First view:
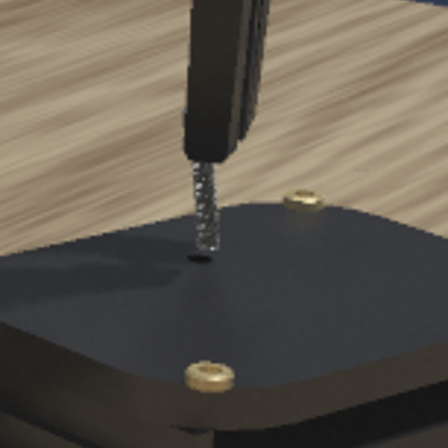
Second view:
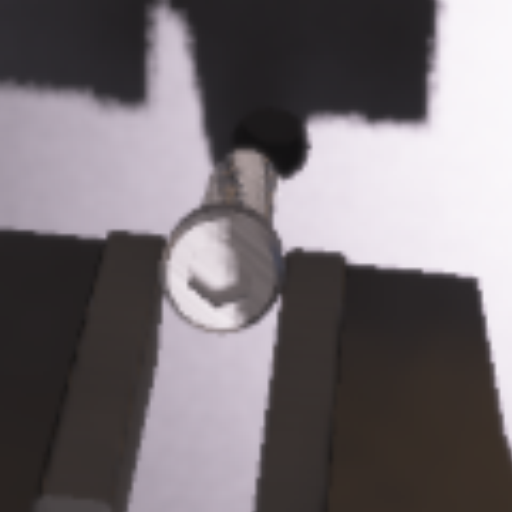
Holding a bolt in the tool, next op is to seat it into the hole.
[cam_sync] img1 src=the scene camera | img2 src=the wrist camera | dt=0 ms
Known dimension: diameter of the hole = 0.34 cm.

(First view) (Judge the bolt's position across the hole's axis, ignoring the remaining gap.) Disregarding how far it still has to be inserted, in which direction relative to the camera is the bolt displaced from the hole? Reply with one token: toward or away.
toward
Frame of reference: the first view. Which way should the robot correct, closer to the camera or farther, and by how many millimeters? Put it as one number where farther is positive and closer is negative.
+1 mm
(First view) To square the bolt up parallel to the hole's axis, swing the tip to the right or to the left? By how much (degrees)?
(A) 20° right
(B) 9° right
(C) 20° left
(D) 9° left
D
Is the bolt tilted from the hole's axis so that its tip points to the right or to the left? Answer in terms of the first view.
Right
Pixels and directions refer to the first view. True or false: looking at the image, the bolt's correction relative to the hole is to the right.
False
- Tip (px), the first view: (208, 248)
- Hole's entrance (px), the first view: (199, 258)
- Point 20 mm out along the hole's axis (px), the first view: (214, 105)
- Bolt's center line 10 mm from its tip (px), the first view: (203, 172)
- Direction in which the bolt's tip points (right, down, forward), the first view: [0.12, 0.90, 0.42]
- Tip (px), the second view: (244, 183)
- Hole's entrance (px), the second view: (271, 145)
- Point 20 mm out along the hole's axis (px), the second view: (244, 322)
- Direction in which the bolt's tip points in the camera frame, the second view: [0.03, -0.02, 1.00]
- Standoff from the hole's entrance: 2 mm
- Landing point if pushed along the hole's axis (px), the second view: (246, 169)
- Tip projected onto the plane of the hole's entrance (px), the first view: (207, 262)
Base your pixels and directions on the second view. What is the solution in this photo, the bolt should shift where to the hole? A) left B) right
B
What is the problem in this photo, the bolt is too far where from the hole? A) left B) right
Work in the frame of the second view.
A
